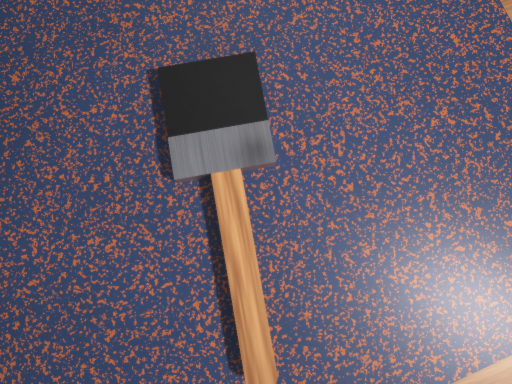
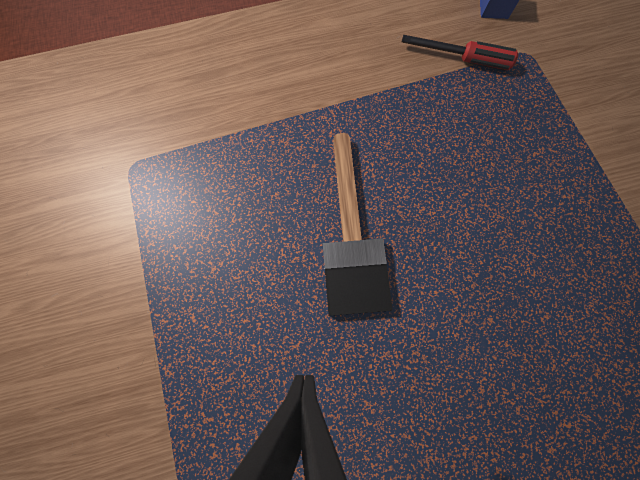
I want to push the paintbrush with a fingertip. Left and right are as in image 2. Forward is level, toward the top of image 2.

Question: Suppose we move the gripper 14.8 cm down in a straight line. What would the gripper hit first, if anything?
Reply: Nothing
